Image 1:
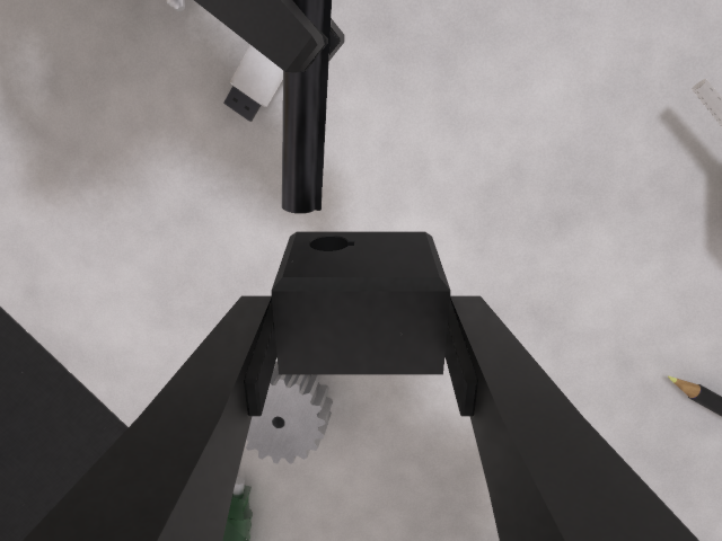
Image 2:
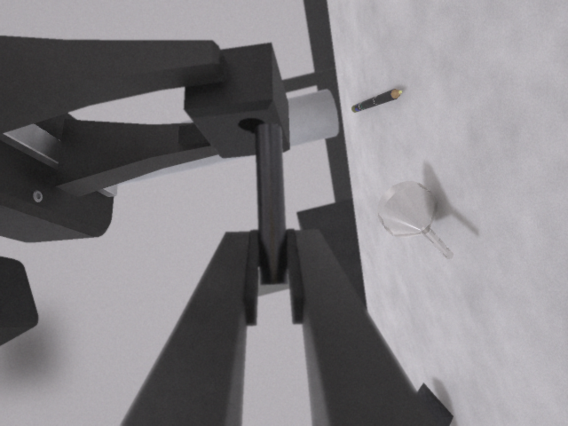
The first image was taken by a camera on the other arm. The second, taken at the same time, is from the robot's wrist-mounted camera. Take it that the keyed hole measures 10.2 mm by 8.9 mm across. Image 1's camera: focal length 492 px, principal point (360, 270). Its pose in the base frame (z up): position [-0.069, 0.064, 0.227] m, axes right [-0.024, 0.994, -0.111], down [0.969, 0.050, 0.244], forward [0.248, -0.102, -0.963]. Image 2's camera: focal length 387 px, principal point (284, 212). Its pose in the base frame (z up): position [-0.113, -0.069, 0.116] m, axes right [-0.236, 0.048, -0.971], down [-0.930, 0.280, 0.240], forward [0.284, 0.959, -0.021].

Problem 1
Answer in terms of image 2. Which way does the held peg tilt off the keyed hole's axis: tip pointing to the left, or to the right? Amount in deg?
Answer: left, 1°
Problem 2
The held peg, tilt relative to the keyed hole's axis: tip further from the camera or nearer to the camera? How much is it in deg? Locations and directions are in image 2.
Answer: nearer, 5°
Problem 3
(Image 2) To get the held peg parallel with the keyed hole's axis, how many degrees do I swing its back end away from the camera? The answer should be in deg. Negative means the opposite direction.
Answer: -5
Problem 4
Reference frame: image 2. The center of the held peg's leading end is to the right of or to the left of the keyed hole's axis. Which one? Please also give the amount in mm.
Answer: right, 5.1 mm
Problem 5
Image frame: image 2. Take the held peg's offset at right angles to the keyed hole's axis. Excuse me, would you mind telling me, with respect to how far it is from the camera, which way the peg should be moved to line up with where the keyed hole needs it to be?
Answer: Farther from the camera
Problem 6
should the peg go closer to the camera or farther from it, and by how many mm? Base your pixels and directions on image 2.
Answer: farther from the camera, 8.8 mm
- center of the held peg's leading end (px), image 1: (298, 208)
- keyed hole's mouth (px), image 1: (329, 243)
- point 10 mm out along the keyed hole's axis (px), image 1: (327, 201)
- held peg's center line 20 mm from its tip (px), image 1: (301, 121)
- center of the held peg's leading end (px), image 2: (268, 128)
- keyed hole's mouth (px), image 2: (251, 125)
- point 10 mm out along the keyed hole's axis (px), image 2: (251, 153)
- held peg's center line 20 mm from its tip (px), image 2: (270, 192)
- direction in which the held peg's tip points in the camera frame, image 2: [-0.04, -0.98, 0.20]
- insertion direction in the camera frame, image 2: [-0.03, -0.96, 0.28]
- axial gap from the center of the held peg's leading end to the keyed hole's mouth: 6.1 mm
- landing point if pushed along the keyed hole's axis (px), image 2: (267, 111)
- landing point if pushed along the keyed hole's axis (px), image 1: (300, 231)
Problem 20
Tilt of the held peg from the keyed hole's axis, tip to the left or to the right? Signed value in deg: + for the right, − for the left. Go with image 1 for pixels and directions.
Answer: -5
